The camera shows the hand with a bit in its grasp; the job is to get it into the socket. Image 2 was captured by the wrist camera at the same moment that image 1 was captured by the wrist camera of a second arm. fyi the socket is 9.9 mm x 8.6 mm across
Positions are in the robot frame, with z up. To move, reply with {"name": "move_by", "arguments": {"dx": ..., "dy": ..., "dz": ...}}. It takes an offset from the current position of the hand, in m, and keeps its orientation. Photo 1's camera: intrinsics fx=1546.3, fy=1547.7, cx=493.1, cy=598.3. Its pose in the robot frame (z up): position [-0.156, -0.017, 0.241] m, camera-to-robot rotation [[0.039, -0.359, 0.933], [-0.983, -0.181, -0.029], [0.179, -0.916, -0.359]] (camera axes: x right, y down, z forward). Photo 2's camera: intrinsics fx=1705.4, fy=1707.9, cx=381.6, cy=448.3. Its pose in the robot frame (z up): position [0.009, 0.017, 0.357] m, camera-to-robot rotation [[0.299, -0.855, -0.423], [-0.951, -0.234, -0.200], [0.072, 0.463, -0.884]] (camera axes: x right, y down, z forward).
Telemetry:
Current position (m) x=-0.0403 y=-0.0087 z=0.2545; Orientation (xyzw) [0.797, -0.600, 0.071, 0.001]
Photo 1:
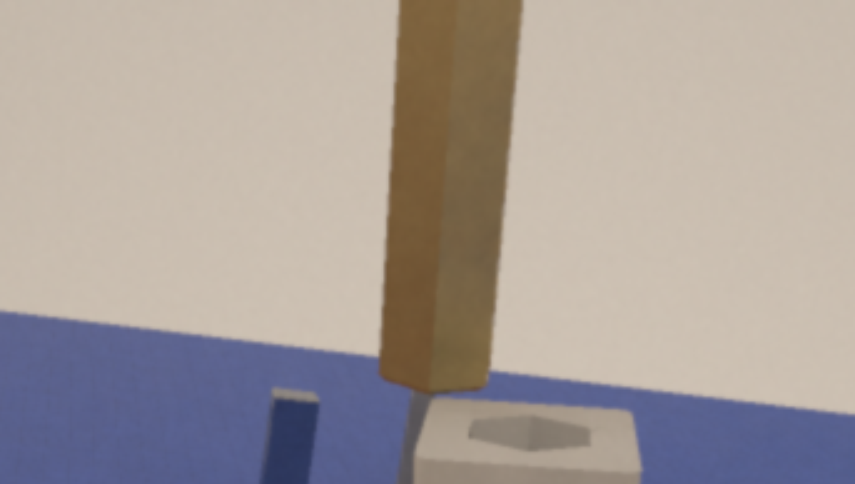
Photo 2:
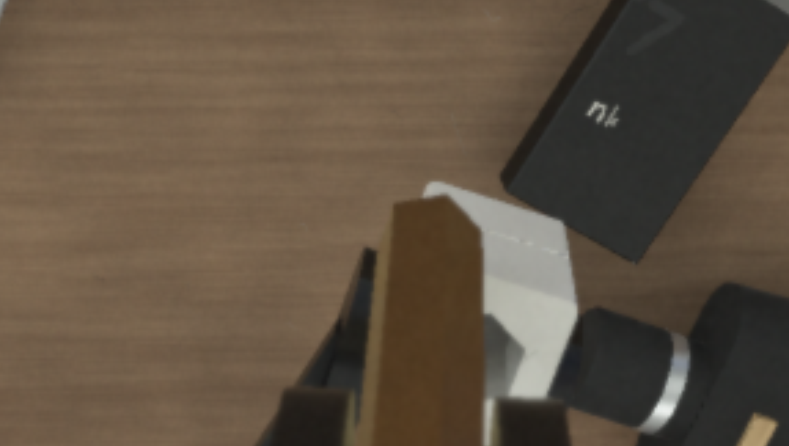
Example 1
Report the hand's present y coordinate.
-0.0087
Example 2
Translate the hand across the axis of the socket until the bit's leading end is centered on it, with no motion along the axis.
{"name": "move_by", "arguments": {"dx": -0.0104, "dy": -0.0076, "dz": 0.0008}}
